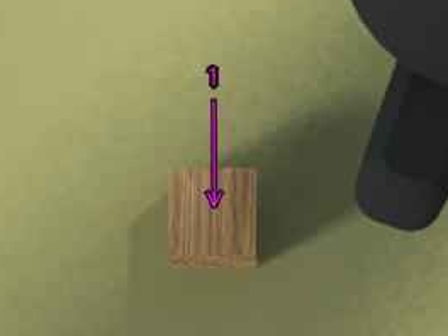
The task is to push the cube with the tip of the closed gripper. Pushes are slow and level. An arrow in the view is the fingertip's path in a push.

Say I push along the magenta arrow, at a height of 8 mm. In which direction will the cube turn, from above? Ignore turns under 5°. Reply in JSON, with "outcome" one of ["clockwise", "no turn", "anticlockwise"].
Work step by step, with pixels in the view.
The push goes from (213, 100) to (214, 205).
In the view, it goes mostly down.
The center of mass is at (213, 219). Projected to the push's height, it's at (214, 223).
The push's line passes through the center of mass.
Pushing down, through the center of mass, slides it with almost no turn.
Answer: {"outcome": "no turn"}
